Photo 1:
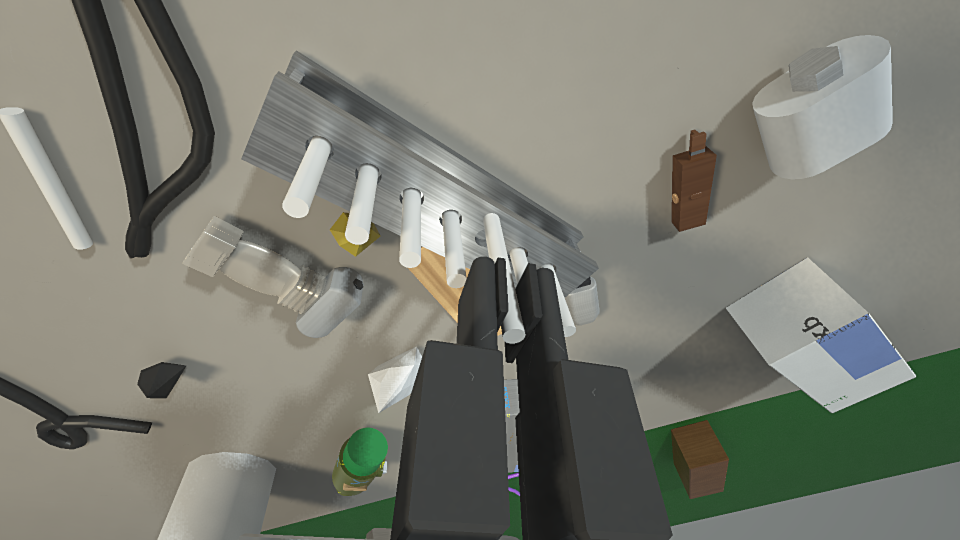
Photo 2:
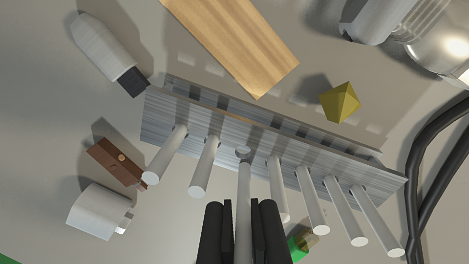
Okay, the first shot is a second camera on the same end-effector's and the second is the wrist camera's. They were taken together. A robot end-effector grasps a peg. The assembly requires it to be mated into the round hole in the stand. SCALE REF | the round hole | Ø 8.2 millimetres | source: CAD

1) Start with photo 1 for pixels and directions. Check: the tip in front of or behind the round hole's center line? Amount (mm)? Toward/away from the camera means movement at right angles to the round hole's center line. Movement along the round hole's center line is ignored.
in front, 8 mm

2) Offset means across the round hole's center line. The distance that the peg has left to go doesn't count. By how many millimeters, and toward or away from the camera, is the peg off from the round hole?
8 mm toward the camera.
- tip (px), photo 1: [491, 220]
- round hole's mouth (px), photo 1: [485, 238]
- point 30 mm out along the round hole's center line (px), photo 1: [497, 295]
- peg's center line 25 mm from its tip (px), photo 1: [500, 265]
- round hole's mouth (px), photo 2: [243, 152]
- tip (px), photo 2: [244, 166]
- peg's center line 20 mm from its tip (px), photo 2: [244, 197]
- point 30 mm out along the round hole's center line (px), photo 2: [240, 200]
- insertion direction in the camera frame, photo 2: [0.08, -0.49, 0.87]
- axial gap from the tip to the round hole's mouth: 1 mm
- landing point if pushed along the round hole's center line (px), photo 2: [244, 166]
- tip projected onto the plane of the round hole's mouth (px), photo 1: [491, 219]
